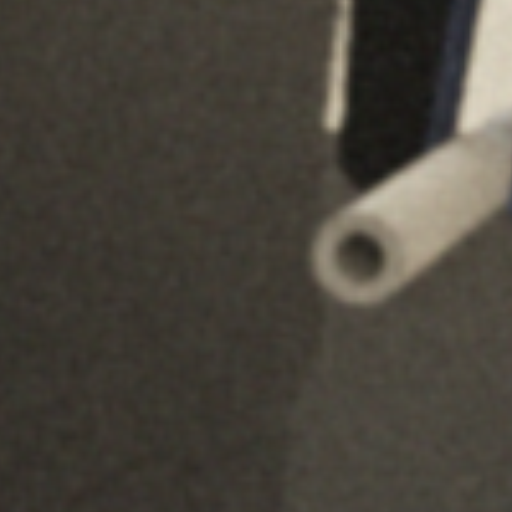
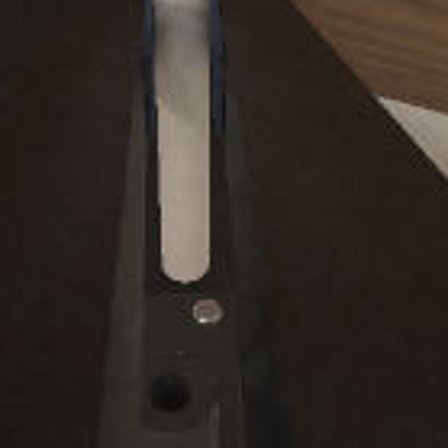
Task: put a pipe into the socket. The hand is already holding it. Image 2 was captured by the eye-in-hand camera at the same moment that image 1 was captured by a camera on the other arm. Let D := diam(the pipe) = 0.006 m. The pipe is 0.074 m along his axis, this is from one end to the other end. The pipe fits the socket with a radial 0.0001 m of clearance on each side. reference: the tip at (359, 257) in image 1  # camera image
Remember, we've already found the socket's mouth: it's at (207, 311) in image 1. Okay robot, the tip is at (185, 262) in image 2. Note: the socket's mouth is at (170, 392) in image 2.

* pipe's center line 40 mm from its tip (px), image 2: (182, 24)
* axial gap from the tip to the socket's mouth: 26.5 mm
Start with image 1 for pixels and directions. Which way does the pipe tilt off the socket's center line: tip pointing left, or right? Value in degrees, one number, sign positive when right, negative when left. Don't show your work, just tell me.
0.5
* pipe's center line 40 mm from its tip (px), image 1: (483, 167)
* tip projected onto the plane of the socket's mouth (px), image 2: (185, 384)
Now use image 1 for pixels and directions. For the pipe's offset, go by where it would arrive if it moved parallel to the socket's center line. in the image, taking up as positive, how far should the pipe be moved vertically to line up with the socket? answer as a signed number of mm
+1.4 mm
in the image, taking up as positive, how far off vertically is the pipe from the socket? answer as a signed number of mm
-1.4 mm
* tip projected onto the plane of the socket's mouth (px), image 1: (242, 338)
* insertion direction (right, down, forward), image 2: [0.00, 0.80, 0.60]
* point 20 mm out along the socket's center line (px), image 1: (302, 251)
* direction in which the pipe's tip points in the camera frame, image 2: [0.01, 0.80, 0.60]
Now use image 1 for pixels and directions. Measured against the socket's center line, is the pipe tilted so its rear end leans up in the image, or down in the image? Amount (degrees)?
up, 0.2 degrees
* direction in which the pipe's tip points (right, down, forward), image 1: [-0.32, 0.21, -0.92]
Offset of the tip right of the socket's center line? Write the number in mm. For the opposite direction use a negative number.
2.0
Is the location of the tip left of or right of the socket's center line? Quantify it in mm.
right, 2.0 mm
